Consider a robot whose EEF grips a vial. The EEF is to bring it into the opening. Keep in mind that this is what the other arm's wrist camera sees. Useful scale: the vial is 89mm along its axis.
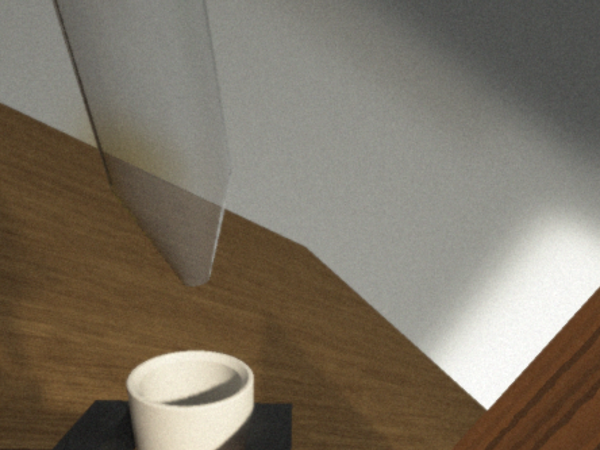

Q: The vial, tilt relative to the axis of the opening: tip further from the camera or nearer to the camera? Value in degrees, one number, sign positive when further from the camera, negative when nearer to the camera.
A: 6.7
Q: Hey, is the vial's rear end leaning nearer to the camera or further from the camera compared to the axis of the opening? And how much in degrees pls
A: 6.7° nearer
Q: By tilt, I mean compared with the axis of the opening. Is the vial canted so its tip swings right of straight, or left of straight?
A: Right
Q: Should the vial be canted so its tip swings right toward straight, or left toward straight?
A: Left
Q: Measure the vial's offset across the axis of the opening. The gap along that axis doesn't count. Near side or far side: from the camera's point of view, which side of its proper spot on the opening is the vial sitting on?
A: Near side
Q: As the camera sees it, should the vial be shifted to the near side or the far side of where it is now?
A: the far side
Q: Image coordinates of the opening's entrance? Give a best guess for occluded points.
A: (191, 376)
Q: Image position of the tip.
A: (196, 280)
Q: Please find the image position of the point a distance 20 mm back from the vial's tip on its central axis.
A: (174, 189)
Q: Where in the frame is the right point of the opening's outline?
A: (241, 373)
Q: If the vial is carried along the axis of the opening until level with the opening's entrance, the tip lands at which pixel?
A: (202, 386)
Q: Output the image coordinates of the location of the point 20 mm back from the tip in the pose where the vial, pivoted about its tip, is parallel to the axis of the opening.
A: (190, 185)
